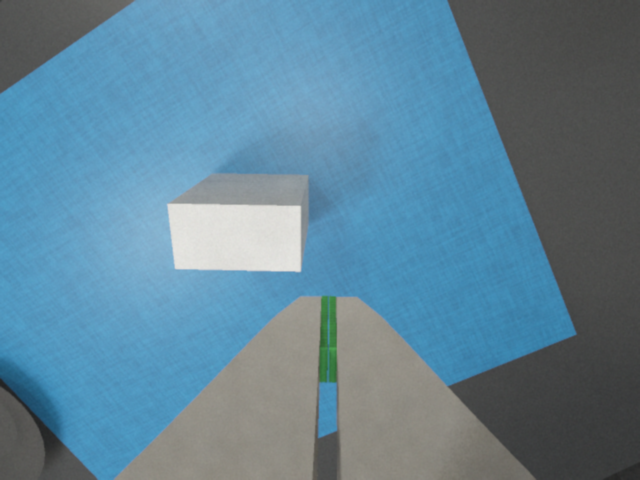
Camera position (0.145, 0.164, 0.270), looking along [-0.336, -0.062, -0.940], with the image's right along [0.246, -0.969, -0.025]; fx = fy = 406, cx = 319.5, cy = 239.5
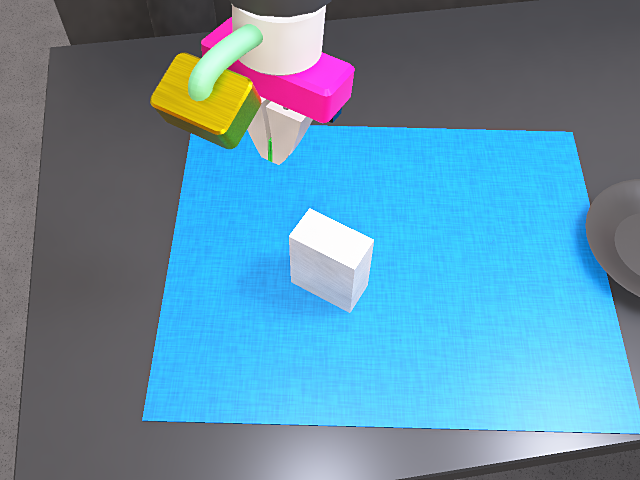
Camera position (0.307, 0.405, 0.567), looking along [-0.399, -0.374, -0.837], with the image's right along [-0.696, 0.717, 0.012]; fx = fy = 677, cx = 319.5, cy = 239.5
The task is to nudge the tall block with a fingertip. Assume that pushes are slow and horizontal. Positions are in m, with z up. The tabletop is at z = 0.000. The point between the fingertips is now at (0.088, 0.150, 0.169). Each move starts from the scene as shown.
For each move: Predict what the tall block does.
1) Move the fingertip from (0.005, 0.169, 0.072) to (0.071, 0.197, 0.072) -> It starts to tip over.
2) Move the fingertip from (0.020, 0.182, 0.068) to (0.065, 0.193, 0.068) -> It starts to tip over.
